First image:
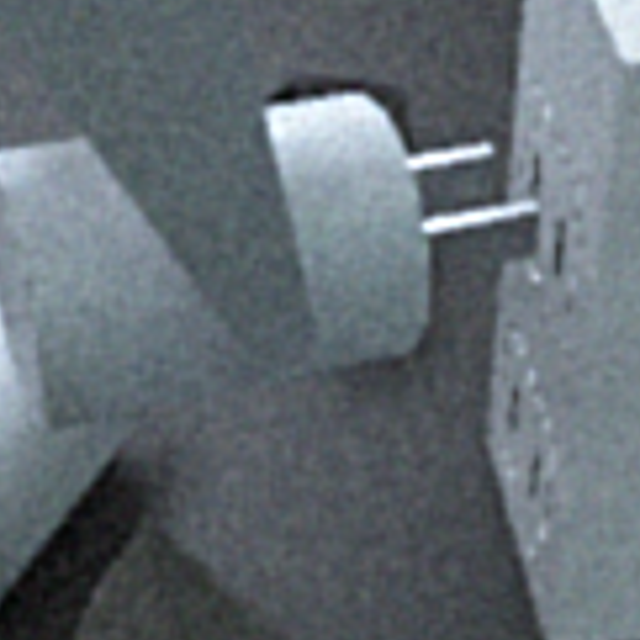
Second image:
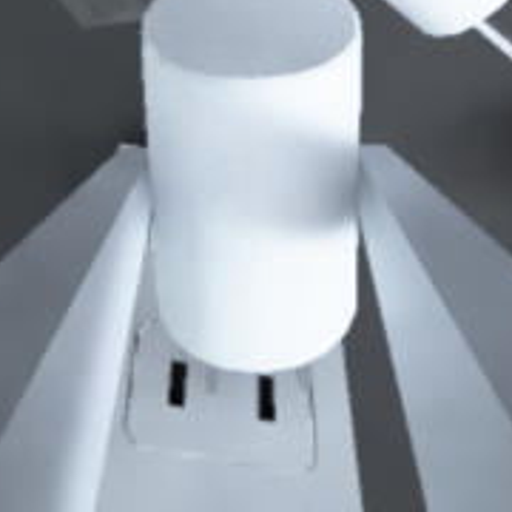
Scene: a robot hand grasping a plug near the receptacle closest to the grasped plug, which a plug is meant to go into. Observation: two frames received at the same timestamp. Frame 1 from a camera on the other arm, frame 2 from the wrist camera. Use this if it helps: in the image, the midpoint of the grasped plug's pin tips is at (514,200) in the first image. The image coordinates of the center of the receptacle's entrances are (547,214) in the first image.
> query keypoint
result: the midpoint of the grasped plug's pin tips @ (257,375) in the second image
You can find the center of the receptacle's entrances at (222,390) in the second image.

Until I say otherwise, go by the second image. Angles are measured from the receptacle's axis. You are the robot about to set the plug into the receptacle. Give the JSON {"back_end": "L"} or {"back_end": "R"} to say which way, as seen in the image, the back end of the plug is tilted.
{"back_end": "L"}
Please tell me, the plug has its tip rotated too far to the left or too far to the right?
Too far to the right.
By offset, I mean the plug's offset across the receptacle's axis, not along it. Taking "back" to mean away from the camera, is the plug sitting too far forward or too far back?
too far back
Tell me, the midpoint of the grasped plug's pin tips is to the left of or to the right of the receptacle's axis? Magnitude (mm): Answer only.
right, 4.2 mm
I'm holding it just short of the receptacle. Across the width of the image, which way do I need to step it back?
To the left.
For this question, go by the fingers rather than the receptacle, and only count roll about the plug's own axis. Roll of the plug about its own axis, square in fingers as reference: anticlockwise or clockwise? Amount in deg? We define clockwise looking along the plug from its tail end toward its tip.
anticlockwise, 2.2°
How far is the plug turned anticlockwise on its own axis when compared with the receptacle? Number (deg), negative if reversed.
2.2
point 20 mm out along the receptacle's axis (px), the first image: (368,222)
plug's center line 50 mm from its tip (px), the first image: (73,283)
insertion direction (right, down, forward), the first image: [0.97, -0.08, 0.23]
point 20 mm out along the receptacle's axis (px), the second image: (250,279)
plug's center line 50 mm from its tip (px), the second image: (251,64)
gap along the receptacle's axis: 2.7 mm
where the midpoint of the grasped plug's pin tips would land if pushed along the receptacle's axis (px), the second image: (253,389)
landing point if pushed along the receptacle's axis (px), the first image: (538,199)
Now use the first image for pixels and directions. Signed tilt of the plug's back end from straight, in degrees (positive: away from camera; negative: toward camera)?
-10.3°
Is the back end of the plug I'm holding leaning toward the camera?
Yes.
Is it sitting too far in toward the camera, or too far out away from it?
Too far out away from it
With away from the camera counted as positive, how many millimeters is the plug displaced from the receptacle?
4.3 mm
